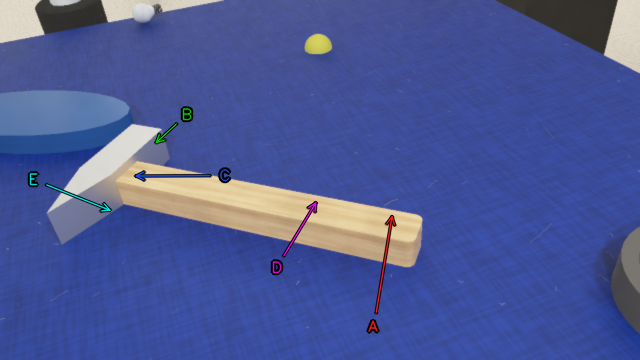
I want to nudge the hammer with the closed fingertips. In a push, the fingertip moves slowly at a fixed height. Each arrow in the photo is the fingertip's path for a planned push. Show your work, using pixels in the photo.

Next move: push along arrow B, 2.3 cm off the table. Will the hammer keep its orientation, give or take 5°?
Center of mass: [132, 176]
Path: [176, 123] to [156, 142]
The line of the push goes through the center of mass.
That leaves almost no lever to turn it.
Answer: Yes.
